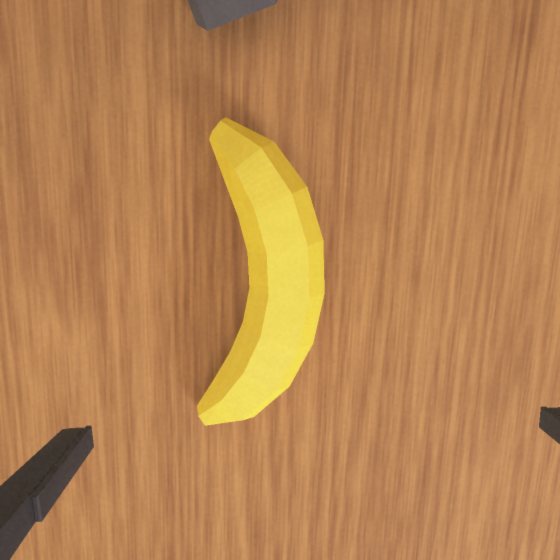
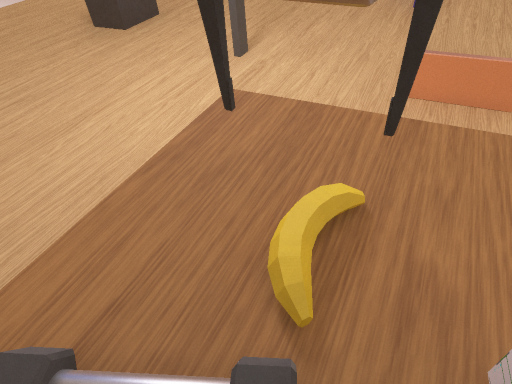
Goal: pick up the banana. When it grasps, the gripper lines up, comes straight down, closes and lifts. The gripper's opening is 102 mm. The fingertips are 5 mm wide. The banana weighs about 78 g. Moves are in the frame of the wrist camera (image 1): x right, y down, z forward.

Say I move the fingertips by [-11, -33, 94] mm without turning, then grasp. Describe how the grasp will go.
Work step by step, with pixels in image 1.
Open fingertips: [161, 284] and [386, 277]
Their height above the table: 9 mm
Way in: clear.
The fingers overlap it by 20 mm from their tips.
Width at the pads: 32 mm
Once gripped, the pads press on it head-on.
Weight: about 78 g
Center of mass: [268, 288], 5 mm horizontally from the middle of where it's gripped
The pads can hold that.
Answer: It's held firmly, and lifts cleanly.
